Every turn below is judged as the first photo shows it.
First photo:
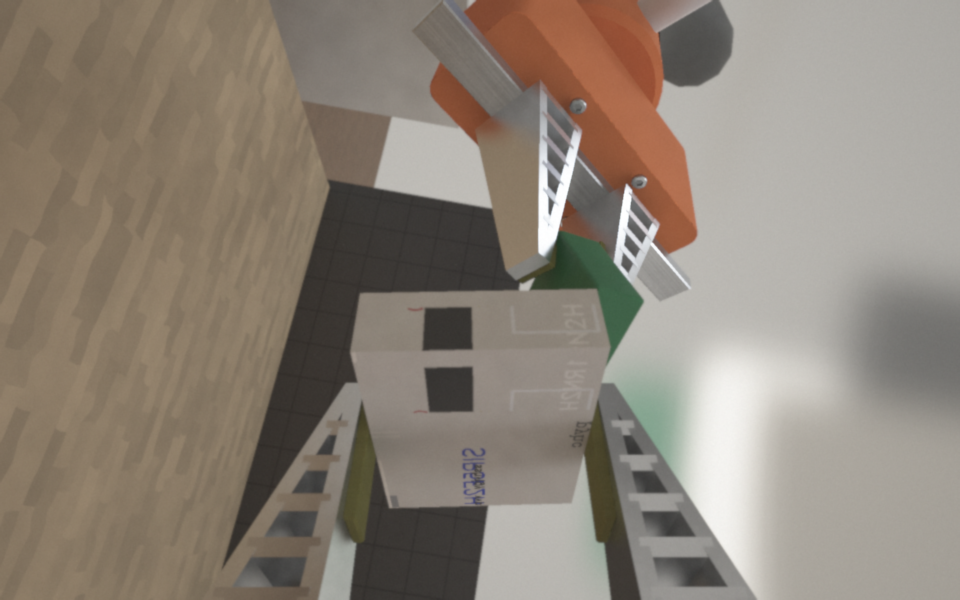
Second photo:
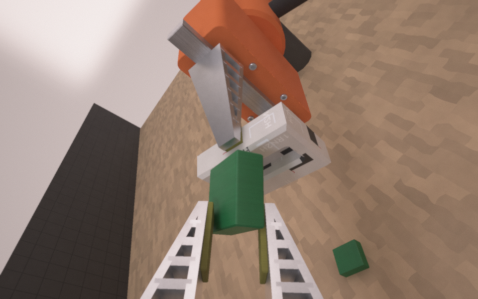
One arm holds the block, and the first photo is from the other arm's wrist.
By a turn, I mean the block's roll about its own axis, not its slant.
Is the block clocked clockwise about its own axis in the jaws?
no
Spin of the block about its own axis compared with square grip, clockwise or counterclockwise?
counterclockwise
